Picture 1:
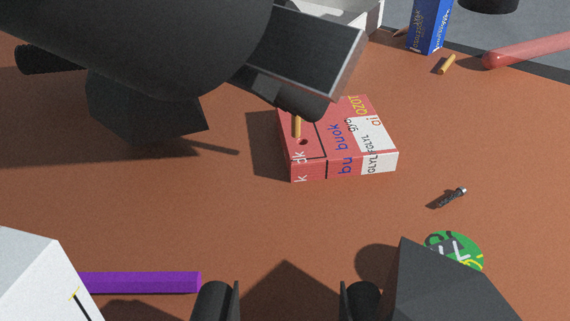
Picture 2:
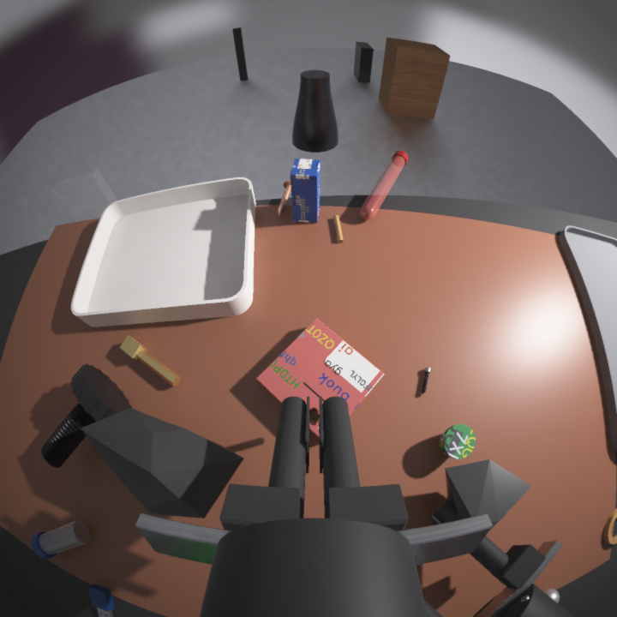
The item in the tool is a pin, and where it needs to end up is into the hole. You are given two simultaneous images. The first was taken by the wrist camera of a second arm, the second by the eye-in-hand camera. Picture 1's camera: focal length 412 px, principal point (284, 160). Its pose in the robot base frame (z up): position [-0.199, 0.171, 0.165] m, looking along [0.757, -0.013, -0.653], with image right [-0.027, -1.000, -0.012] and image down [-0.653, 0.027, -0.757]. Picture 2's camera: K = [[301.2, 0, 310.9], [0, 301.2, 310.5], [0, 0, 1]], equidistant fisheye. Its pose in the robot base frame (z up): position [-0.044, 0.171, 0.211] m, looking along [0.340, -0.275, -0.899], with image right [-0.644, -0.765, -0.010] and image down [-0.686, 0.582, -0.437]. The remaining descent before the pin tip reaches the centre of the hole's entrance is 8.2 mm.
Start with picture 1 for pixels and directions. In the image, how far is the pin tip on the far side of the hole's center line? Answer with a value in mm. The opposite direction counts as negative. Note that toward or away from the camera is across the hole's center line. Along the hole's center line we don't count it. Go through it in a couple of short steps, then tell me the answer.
Lower end at (295, 135), hole at (302, 141)
Gap along the axis ≈ 8.2 mm
Pushed straight in, it lands at (295, 147)
Its miss has a component of 6.5 px closer to the camera
Scale that way ≈ 1.19 px/mm
Offset = 6.5 / 1.19 = 5.5 mm
Answer: -5.5
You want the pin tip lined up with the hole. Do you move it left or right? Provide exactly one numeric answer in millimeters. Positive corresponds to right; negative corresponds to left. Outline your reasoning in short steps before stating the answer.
Lower end at (295, 135), hole at (302, 141)
Gap along the axis ≈ 8.2 mm
Pushed straight in, it lands at (295, 147)
Its miss has a component of 6.5 px left
Scale that way ≈ 1.9 px/mm
Offset = 6.5 / 1.9 = 3.4 mm
Answer: 3.4
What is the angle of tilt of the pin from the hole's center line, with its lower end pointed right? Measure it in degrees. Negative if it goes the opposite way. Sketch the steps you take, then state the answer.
Lower end at (295, 135)
10 mm back along its center line: (296, 119)
If it were straight, that would be at (295, 119)
The difference has a component of 0.2 px right
At about 2.04 px/mm, that's 0.2 / 2.04 = 0.1 mm
Its upper end leans asin(0.1 / 10) = 1° that way, so its lower end points left
Answer: -1
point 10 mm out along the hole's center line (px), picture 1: (302, 126)
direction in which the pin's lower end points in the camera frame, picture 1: [0.00, 0.75, 0.66]
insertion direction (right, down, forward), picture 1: [0.01, 0.76, 0.65]
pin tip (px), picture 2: (314, 421)
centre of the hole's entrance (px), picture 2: (313, 412)
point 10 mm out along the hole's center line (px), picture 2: (313, 410)
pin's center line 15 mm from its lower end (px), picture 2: (314, 419)
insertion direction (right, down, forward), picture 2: [0.01, 0.44, 0.90]
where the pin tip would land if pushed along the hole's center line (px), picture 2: (314, 422)
